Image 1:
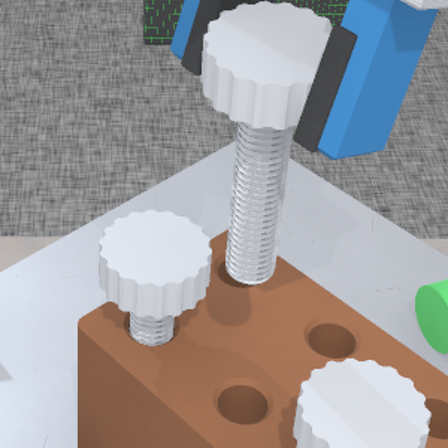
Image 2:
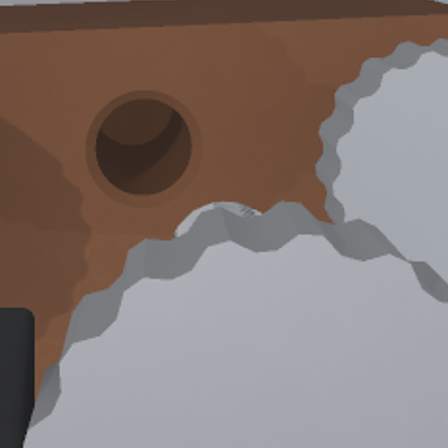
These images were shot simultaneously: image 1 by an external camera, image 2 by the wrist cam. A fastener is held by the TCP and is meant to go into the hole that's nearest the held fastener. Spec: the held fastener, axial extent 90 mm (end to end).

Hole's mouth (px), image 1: (243, 400)
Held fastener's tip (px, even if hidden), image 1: (249, 267)
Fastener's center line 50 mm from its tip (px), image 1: (262, 150)
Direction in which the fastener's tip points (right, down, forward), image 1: [0.01, 0.77, 0.63]
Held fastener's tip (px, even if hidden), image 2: (224, 257)
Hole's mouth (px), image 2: (144, 148)
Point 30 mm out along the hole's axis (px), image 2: (153, 183)
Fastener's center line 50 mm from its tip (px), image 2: (249, 357)
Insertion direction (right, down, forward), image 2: [-0.11, 0.03, 0.99]
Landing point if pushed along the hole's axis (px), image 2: (194, 183)
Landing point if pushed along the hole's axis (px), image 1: (238, 376)
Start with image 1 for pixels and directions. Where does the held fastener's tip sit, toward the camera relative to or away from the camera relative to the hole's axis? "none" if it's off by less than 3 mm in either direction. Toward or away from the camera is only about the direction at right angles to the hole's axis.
Away
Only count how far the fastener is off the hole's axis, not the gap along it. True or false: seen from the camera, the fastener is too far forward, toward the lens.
False
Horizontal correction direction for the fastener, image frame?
right
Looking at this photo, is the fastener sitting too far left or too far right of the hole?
It's sitting too far left.
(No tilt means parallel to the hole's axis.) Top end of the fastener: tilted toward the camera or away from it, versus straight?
Toward
